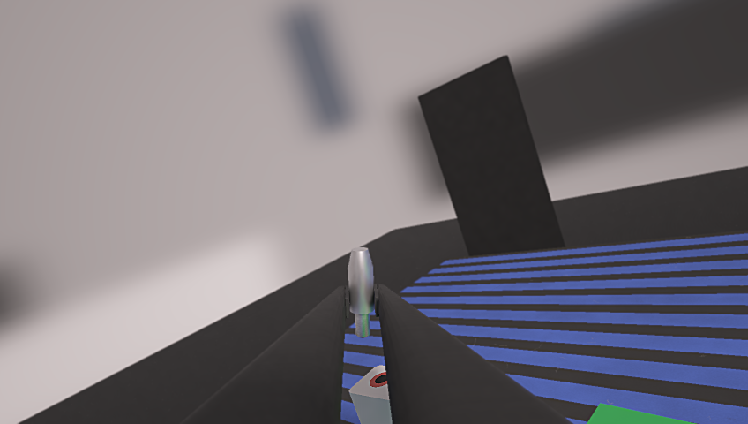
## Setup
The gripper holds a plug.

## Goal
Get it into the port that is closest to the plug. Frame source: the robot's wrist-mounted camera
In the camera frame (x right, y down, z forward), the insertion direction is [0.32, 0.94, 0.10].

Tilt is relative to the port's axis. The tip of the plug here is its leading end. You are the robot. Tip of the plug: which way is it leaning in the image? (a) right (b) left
b
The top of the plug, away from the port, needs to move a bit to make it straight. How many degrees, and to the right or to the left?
16° to the left
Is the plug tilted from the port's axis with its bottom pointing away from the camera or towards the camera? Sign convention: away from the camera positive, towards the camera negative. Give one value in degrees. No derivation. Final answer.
6
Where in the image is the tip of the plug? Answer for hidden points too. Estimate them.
(363, 336)
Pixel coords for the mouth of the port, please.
(381, 379)
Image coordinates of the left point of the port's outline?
(374, 382)
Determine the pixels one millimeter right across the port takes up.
2.5
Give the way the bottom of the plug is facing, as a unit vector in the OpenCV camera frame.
[0.03, 0.99, 0.15]
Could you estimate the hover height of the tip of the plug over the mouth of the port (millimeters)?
19 mm
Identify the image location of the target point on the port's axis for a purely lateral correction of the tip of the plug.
(366, 334)
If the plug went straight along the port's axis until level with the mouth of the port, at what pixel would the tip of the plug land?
(378, 380)
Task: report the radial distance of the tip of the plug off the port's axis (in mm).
1 mm
